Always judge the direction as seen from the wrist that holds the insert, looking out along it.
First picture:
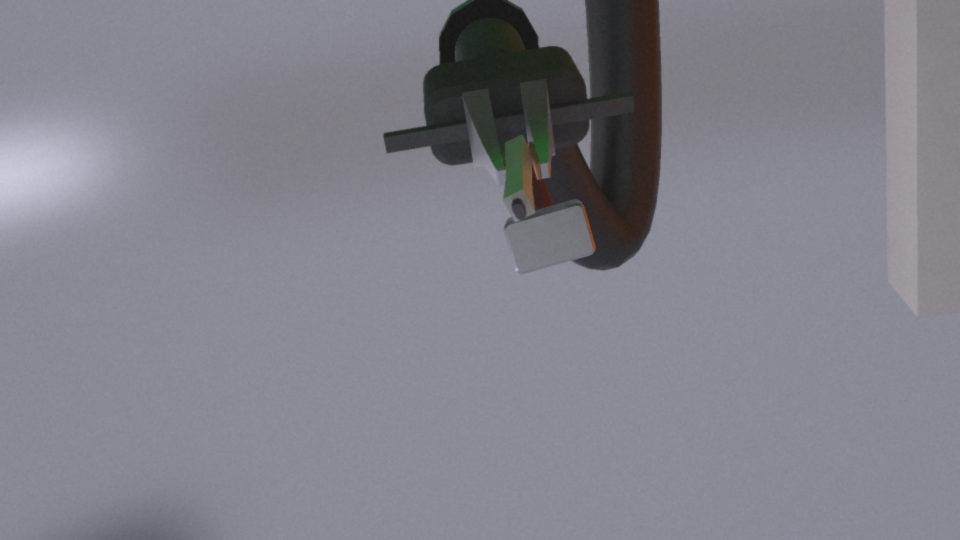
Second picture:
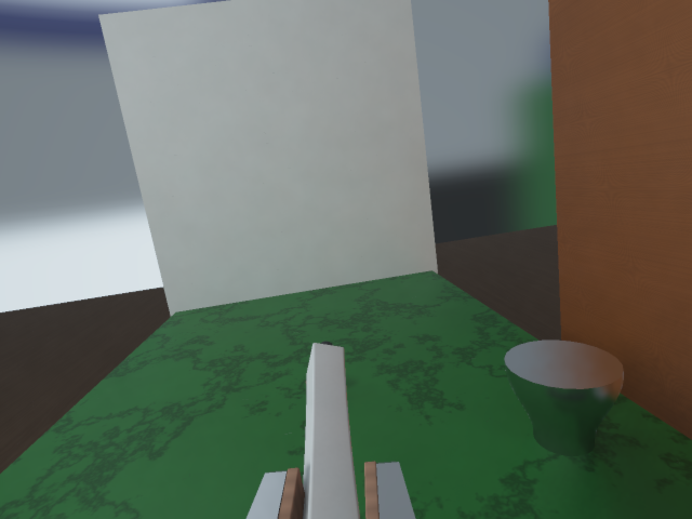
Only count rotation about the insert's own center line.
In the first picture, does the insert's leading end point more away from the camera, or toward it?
toward

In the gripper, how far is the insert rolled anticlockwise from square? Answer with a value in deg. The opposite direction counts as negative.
-19.5
